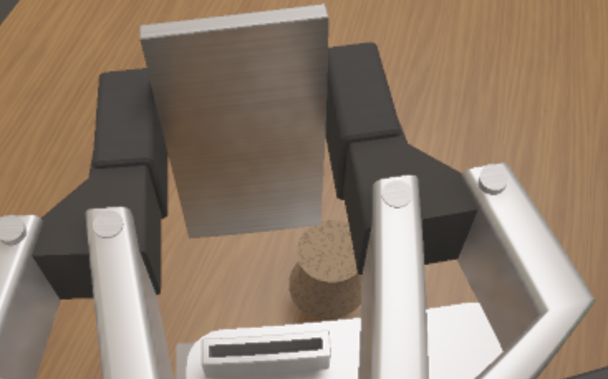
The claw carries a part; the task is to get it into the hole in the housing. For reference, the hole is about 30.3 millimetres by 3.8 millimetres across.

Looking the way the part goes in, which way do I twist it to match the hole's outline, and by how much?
Clockwise, 2°

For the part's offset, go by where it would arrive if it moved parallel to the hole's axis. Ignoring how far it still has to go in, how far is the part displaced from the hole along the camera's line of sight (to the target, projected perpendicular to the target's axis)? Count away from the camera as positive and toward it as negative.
+14 mm

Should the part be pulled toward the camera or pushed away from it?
pulled
